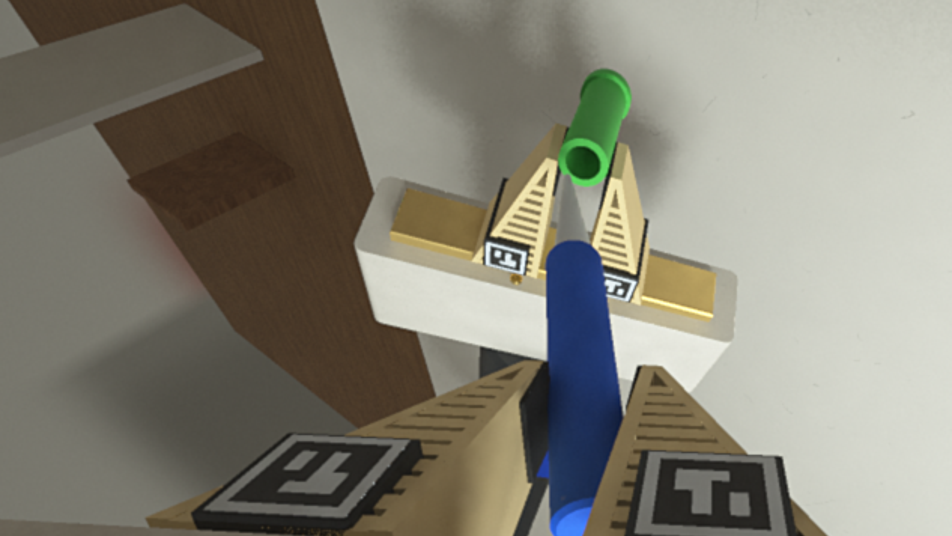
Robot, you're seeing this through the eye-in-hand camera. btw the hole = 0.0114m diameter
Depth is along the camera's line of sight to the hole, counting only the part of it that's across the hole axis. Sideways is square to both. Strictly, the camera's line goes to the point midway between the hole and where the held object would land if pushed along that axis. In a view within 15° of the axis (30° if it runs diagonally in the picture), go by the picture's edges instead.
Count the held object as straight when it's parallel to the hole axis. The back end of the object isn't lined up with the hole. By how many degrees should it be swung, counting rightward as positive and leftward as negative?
-10.4°

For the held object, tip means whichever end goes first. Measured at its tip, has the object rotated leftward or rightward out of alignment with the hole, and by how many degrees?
Leftward, 10.4°

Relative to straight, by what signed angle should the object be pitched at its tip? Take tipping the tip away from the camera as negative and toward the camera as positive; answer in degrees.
+7.5°

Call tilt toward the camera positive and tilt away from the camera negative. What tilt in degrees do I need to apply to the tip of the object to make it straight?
+7.5°

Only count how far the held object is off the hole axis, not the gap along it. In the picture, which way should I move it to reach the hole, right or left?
right

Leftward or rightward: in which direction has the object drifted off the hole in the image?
Leftward

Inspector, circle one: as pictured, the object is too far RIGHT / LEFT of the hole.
Left

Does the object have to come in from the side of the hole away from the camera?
Yes
